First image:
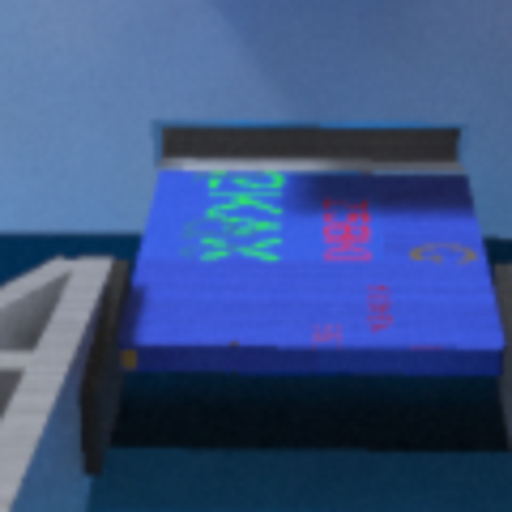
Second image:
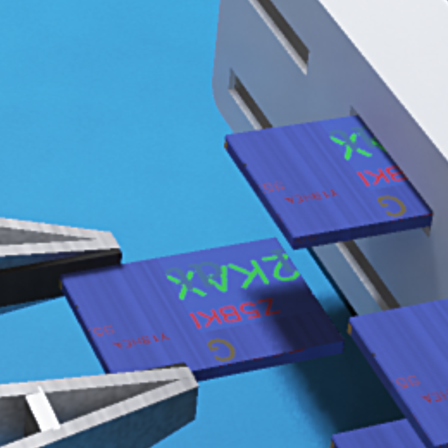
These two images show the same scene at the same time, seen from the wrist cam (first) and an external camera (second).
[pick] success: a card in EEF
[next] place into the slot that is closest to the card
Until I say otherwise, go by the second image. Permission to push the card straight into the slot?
Yes. It's lined up and straight, so guide it straight in.
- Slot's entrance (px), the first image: (310, 146)
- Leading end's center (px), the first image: (313, 185)
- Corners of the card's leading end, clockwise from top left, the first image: (159, 170), (467, 174), (466, 199), (160, 195)
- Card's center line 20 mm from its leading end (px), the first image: (312, 284)
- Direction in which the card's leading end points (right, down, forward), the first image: [0.00, -0.42, 0.91]
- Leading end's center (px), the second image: (309, 293)
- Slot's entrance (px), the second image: (371, 280)
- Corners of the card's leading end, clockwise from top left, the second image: (276, 236), (345, 340), (343, 352), (275, 248)
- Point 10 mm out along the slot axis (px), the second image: (306, 292)
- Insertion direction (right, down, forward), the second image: [0.89, -0.14, 0.43]
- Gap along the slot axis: 9.7 mm
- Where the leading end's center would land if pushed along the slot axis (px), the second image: (372, 281)
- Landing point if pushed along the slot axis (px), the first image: (313, 145)
